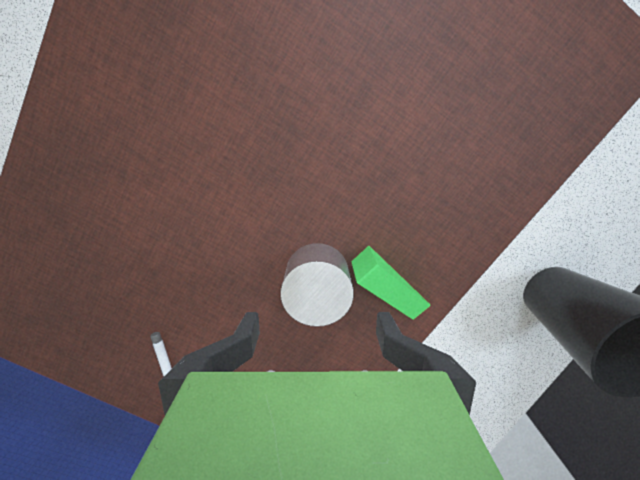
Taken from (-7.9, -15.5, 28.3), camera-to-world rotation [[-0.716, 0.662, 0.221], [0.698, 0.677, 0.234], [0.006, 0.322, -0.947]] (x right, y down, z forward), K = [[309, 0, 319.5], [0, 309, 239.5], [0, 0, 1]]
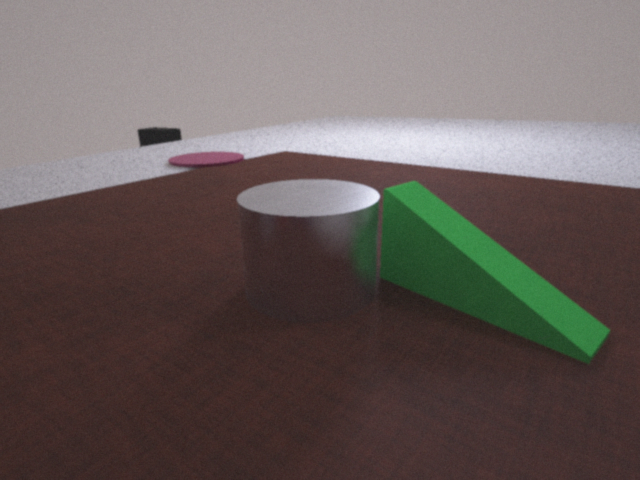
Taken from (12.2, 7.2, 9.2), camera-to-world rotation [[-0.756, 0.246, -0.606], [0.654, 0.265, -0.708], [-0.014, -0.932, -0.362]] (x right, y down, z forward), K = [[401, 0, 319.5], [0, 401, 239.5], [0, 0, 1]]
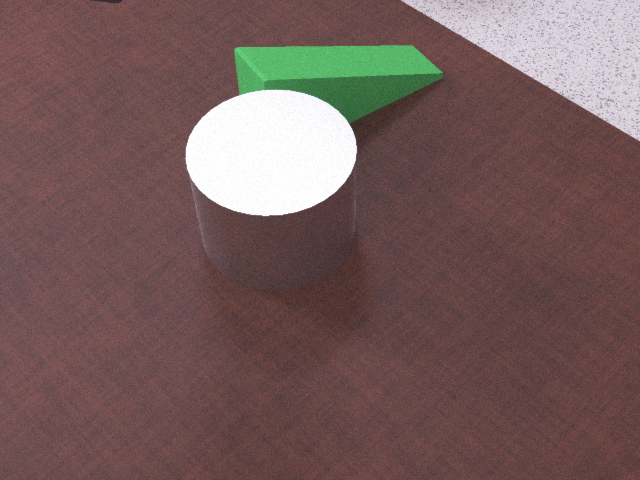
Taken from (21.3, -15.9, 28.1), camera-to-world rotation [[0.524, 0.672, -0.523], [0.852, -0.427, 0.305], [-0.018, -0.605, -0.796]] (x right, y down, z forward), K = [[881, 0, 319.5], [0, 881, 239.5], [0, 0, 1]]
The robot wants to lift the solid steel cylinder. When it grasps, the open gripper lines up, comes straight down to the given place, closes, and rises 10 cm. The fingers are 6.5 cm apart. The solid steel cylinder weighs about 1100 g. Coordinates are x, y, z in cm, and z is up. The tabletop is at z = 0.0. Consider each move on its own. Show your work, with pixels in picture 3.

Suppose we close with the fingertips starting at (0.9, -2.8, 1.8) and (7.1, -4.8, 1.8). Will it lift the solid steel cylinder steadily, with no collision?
Open fingertips: (345, 156) and (388, 285)
Their height above the table: 1.8 cm
Way in: a finger hits the solid steel cylinder at (327, 109).
Answer: No

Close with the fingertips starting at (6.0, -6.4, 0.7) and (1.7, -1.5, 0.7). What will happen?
Open fingertips: (336, 299) and (380, 173)
Their height above the table: 0.7 cm
Way in: clear.
The fingers overlap it by 3.9 cm from their tips.
They meet a corner or a slope.
That's too steep for friction to hold.
Answer: It slips out as the fingers close.
